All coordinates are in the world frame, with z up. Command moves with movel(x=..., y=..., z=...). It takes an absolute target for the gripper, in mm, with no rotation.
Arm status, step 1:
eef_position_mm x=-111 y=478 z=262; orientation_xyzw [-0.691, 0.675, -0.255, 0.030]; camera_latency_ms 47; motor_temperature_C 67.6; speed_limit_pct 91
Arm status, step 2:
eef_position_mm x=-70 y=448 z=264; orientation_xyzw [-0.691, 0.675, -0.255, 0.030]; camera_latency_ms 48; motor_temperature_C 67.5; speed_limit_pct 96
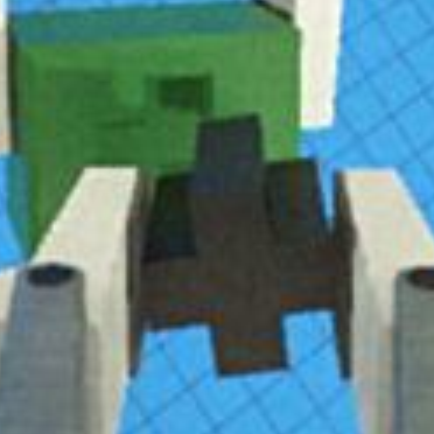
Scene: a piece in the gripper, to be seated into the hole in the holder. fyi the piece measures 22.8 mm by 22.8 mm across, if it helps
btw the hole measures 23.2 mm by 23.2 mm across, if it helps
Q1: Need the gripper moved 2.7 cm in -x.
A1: movel(x=-97, y=448, z=264)
